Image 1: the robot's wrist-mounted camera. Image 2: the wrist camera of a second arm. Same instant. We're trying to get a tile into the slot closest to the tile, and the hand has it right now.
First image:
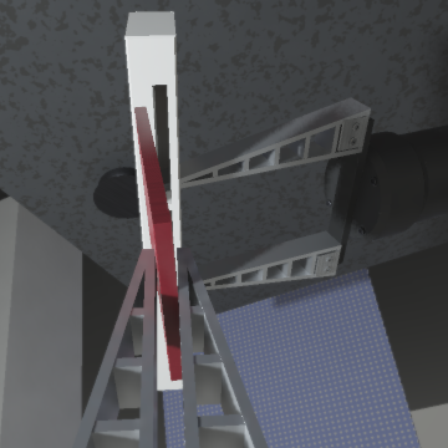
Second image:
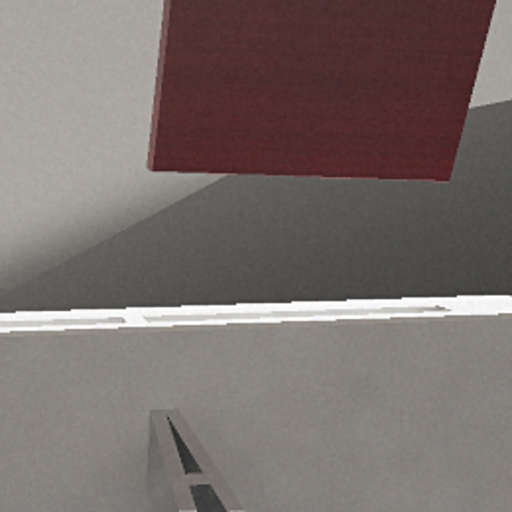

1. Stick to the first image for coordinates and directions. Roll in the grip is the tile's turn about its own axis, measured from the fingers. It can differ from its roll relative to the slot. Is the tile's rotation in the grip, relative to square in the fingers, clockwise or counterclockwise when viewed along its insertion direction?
Counterclockwise

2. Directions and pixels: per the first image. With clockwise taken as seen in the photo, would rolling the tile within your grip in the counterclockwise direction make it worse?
Yes

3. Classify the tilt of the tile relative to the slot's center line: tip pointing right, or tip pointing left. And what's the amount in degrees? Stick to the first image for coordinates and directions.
Left, 5 degrees

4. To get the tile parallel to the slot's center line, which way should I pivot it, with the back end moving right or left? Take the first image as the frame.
Left

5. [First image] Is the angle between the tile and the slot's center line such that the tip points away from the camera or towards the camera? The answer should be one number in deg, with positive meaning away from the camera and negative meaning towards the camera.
4

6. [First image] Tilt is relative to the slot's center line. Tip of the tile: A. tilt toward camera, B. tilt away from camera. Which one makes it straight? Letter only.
A

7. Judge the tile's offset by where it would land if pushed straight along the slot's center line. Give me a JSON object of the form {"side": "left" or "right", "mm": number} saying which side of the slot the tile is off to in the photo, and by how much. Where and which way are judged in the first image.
{"side": "left", "mm": 6}

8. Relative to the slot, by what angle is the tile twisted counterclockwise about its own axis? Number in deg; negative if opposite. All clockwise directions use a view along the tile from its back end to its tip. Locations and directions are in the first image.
2
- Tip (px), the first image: (147, 174)
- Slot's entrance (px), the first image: (162, 149)
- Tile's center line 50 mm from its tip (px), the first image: (157, 233)
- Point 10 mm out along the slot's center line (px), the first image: (162, 159)
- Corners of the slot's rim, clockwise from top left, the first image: (152, 84), (167, 84), (172, 204), (159, 204)
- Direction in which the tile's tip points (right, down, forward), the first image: [-0.14, -0.60, 0.78]
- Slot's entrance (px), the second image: (296, 313)
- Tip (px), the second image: (298, 175)
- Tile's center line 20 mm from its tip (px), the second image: (320, 51)
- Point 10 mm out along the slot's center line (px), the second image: (302, 258)
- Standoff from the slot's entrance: 24 mm
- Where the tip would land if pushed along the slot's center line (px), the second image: (286, 307)
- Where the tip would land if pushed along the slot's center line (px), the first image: (148, 149)

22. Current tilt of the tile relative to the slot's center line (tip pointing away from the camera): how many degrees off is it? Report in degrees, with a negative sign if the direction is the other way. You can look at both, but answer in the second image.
4

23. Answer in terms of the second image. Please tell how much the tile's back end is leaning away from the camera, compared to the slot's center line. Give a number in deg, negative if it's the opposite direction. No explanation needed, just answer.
-4
